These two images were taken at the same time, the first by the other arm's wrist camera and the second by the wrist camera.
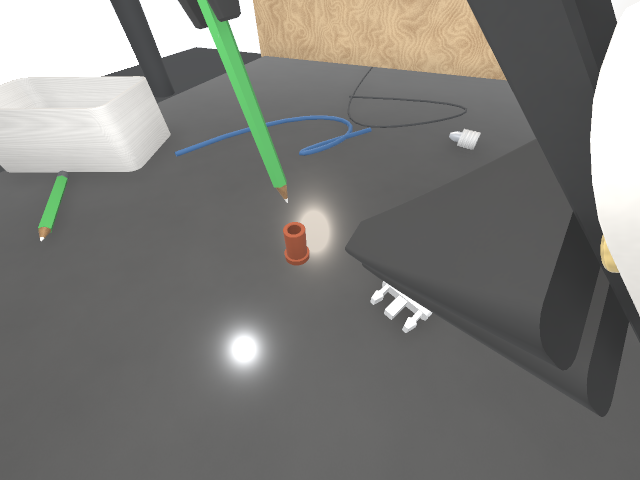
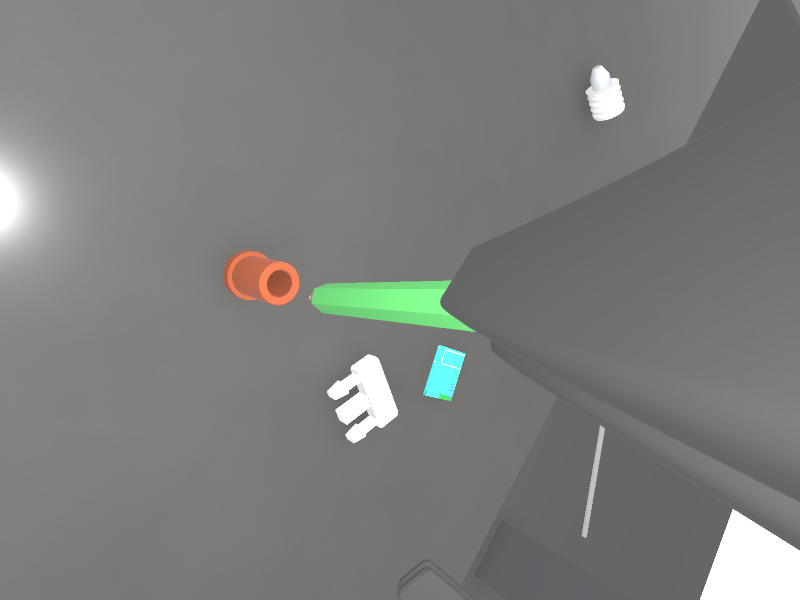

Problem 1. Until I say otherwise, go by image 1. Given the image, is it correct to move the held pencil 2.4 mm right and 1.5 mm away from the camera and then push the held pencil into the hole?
Not yet. Swing the held pencil's tail end 12 degrees right and 7 degrees toward the camera, pivoting on its leading end. Then make that move, and slide it straight in.
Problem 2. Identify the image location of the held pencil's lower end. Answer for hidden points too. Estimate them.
[287, 202]
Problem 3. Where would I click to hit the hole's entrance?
[294, 229]
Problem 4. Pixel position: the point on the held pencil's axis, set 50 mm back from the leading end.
[260, 133]
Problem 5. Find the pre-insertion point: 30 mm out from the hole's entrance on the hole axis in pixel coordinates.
[290, 199]
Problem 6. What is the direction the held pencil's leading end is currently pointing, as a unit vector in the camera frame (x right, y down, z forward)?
[0.23, 0.72, 0.66]
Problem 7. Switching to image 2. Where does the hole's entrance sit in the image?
[280, 283]
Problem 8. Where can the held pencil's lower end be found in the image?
[310, 297]
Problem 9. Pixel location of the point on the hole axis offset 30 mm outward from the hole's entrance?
[318, 294]
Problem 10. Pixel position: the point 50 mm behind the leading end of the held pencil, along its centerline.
[368, 300]
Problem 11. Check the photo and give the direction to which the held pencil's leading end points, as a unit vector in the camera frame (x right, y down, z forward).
[-0.48, -0.01, 0.88]
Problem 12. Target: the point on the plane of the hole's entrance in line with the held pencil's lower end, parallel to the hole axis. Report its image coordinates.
[274, 287]
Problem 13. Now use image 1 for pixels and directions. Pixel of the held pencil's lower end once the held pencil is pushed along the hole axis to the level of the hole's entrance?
[291, 230]
